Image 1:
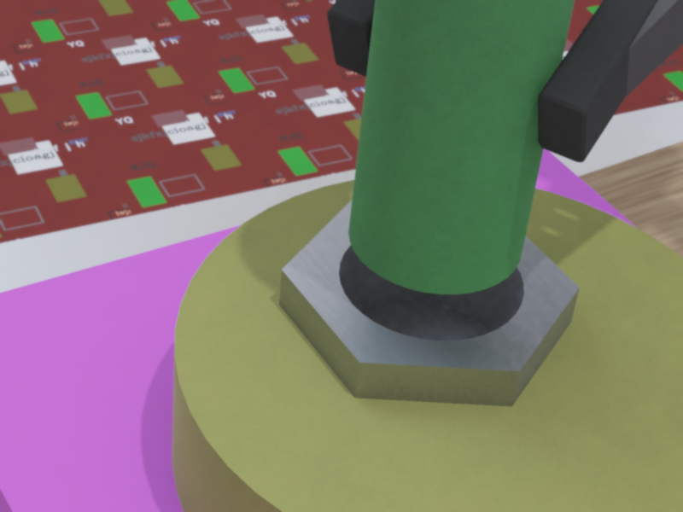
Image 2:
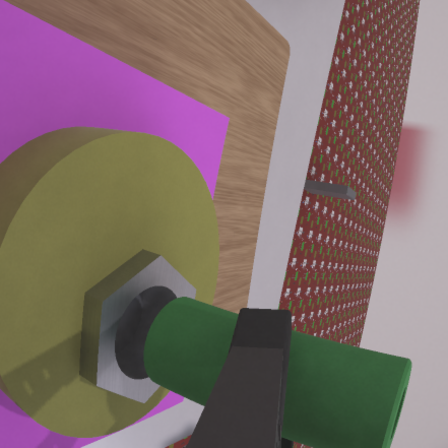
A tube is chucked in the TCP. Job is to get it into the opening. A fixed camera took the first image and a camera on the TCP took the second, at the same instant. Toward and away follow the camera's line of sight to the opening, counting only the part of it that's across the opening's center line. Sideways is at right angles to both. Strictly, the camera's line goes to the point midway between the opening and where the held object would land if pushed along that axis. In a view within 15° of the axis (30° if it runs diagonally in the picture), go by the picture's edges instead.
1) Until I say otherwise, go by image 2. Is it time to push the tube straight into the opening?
Yes. It's lined up and straight, so push it straight in.
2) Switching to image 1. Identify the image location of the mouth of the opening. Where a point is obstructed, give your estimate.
(431, 278)
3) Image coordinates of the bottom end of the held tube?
(435, 238)
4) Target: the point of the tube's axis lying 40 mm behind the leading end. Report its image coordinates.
(464, 55)
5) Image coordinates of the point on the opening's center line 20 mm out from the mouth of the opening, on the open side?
(444, 195)
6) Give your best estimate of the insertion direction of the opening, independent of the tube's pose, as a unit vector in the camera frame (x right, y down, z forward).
[-0.09, 0.79, 0.61]
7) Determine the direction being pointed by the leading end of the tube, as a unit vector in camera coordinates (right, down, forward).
[-0.09, 0.79, 0.61]
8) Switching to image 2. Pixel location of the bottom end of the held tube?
(175, 341)
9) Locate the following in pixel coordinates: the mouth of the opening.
(150, 333)
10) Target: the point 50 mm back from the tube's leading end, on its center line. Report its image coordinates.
(310, 390)
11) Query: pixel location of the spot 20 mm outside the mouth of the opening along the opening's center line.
(195, 352)
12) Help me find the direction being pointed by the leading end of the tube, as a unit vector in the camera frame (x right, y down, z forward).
[-0.93, -0.13, 0.34]
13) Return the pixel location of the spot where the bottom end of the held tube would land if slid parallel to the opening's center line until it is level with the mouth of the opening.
(152, 331)
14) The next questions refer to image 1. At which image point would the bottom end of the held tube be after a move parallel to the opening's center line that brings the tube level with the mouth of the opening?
(428, 281)
